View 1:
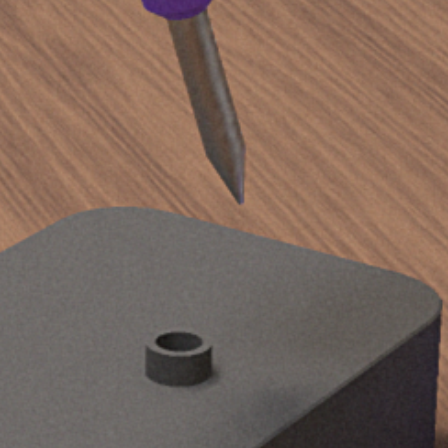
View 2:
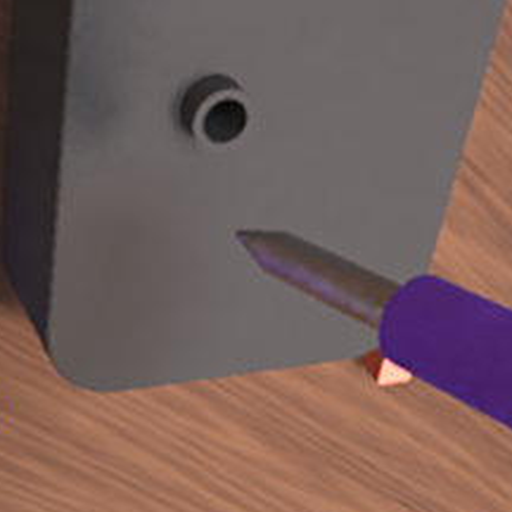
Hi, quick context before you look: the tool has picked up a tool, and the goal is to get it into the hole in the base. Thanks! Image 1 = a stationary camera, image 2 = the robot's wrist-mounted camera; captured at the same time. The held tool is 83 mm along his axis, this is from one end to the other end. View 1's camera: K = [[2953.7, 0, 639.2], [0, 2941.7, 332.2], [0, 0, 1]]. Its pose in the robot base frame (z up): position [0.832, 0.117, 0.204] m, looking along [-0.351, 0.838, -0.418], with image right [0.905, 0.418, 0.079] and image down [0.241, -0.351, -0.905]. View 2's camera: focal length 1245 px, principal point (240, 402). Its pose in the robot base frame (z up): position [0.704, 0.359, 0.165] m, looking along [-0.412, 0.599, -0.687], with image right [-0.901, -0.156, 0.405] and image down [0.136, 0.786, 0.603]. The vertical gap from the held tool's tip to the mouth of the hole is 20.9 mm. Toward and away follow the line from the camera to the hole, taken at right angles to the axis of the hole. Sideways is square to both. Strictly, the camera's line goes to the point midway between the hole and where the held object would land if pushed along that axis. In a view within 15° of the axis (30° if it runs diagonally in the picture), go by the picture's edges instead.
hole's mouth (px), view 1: (179, 341)
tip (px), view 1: (240, 202)
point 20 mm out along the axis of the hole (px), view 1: (181, 207)
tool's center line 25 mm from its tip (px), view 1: (193, 38)
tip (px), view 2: (238, 233)
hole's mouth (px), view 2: (225, 121)
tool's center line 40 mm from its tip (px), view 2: (477, 351)
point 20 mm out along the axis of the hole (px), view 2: (290, 195)
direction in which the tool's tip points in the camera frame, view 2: [-0.58, -0.38, 0.72]
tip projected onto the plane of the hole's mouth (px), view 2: (173, 152)
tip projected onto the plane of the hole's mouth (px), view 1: (237, 343)

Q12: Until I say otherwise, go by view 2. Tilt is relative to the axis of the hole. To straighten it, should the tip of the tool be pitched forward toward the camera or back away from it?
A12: The tip should be pitched forward toward the camera.

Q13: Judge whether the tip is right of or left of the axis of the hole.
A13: left

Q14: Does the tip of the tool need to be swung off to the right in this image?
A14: Yes.

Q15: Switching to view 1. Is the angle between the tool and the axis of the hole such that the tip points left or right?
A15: right
